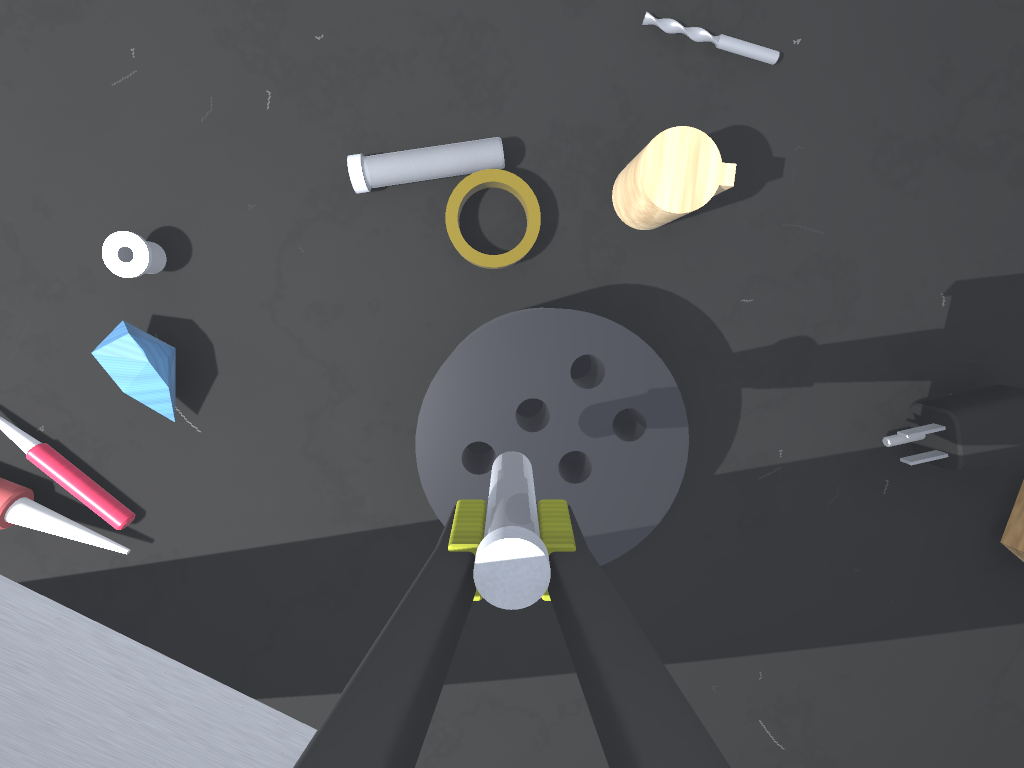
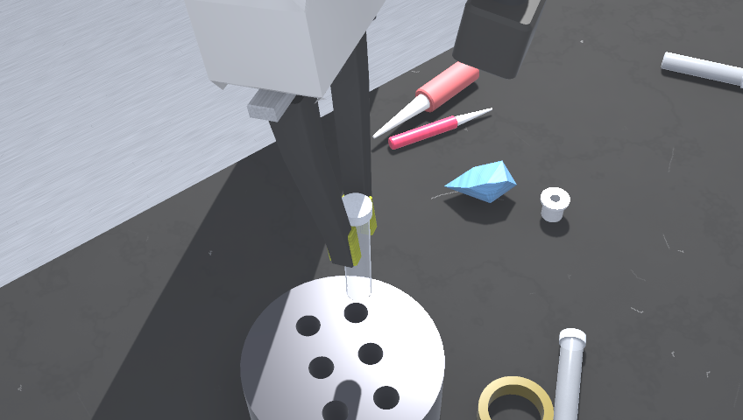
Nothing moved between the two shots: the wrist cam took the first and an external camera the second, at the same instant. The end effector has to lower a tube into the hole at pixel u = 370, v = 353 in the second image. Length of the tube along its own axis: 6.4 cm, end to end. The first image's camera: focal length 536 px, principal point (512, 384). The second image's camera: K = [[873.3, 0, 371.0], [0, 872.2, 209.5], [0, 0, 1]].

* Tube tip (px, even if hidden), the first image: (511, 469)
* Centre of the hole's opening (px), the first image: (532, 415)
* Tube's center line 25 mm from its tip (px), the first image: (511, 499)
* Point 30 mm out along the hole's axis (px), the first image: (539, 434)
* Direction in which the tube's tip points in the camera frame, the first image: [0.00, -0.16, 0.99]
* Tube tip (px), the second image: (359, 292)
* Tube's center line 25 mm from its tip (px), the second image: (357, 260)
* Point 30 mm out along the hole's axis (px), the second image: (369, 322)
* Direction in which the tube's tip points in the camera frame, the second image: [0.02, 0.67, 0.74]
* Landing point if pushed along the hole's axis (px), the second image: (361, 333)
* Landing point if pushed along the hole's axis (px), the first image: (508, 438)
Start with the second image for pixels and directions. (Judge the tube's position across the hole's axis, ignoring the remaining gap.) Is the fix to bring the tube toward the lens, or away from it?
Toward the lens, 12.3 mm.
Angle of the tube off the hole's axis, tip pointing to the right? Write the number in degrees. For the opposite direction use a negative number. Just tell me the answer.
0
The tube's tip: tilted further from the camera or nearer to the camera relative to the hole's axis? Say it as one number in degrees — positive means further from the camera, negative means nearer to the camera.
-2
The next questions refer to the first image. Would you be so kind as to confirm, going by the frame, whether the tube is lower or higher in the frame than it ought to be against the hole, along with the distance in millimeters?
Lower, 9.1 mm
